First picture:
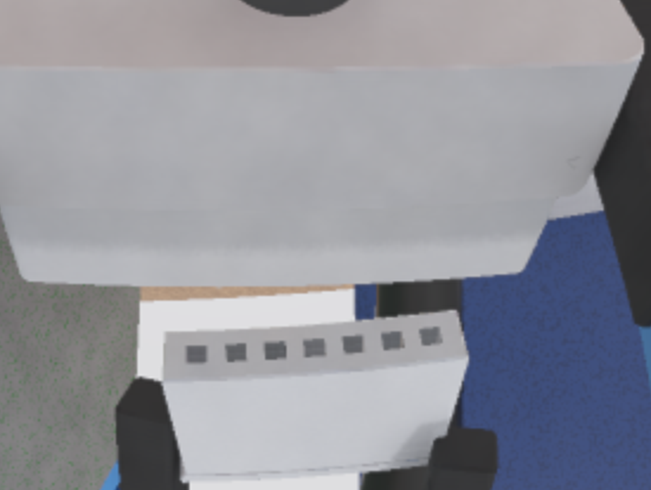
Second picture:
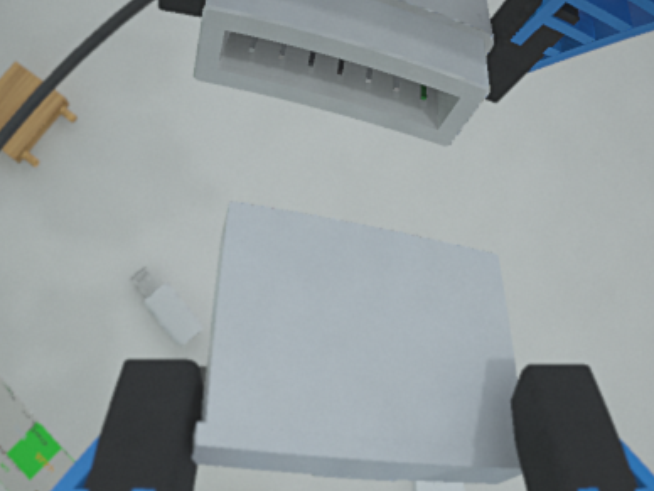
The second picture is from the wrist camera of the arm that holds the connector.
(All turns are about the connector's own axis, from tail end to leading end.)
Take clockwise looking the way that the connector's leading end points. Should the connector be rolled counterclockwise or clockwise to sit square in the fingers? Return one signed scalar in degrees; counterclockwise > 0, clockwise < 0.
16
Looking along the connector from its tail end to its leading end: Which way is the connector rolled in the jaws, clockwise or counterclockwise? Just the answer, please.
Clockwise
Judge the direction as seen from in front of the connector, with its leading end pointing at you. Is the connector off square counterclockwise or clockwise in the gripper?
Counterclockwise
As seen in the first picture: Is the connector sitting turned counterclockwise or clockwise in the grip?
Counterclockwise
